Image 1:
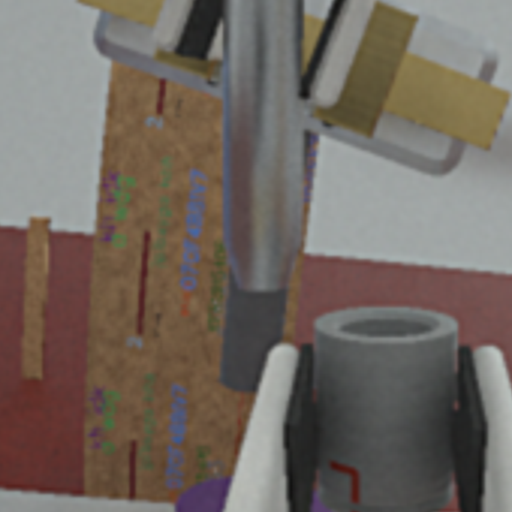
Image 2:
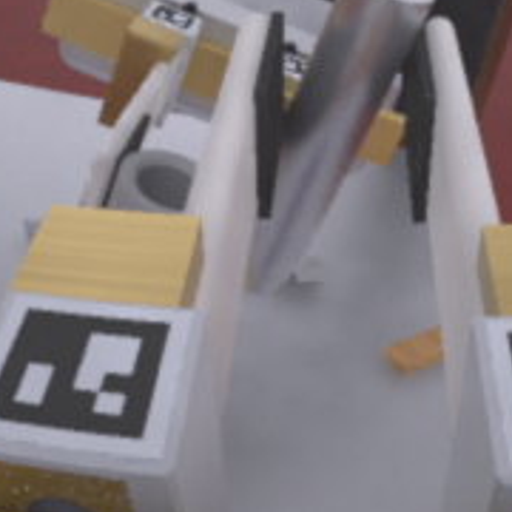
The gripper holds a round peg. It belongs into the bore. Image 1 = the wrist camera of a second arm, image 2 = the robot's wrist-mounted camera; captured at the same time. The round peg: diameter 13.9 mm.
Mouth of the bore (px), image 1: (386, 323)
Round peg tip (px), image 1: (263, 286)
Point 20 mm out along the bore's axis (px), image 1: (387, 192)
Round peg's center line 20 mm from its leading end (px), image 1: (262, 171)
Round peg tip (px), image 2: (254, 277)
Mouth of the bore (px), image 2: (170, 183)
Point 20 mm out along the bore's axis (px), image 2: (197, 107)
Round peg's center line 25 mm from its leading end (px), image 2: (299, 181)
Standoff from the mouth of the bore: 1.4 mm
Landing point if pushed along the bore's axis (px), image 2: (252, 282)
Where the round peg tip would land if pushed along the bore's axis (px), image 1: (263, 293)

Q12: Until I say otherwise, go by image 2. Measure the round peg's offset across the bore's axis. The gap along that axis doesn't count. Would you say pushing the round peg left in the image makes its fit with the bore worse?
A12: No

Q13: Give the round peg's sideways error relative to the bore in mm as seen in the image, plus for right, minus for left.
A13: +22.4 mm

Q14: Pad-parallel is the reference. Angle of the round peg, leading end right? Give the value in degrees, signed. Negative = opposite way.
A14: -20.2

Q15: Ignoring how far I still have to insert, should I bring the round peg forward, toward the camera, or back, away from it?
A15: I should bring it back.

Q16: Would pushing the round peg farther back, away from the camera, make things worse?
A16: No

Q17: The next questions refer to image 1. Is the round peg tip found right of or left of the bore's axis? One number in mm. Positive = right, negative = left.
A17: -20.0

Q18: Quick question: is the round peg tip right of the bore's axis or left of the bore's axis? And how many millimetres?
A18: 20.0 mm left
